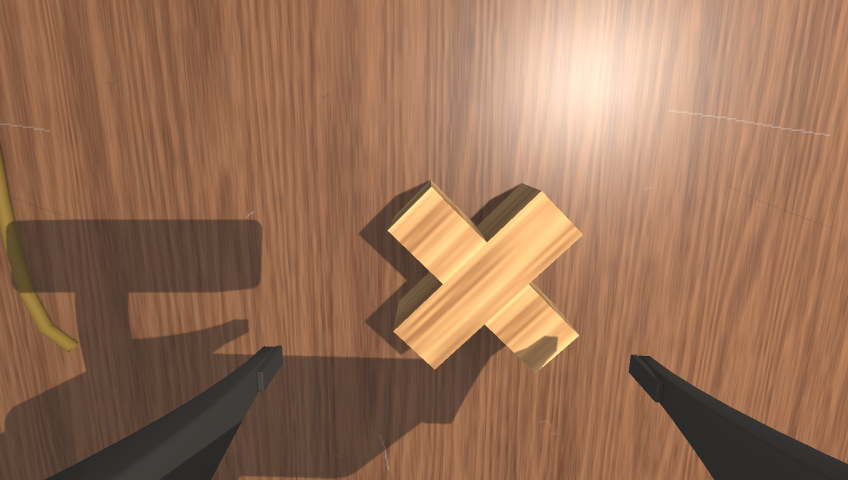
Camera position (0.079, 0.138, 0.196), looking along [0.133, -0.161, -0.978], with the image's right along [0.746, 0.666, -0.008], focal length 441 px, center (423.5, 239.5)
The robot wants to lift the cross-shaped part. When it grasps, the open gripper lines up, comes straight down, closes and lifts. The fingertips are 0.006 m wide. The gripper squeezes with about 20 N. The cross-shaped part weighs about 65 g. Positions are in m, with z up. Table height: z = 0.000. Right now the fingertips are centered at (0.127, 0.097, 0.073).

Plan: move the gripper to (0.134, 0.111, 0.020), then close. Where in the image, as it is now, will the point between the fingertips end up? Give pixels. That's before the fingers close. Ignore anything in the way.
(481, 286)

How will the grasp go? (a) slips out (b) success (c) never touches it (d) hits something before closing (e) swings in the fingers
b

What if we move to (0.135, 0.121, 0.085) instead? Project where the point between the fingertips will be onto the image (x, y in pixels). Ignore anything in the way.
(540, 338)

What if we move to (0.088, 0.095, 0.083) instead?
(345, 292)

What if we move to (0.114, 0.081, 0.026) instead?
(398, 311)

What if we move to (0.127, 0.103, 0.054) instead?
(463, 320)

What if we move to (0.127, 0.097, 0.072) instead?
(456, 357)

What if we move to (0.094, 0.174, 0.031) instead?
(526, 98)

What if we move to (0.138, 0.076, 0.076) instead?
(435, 432)
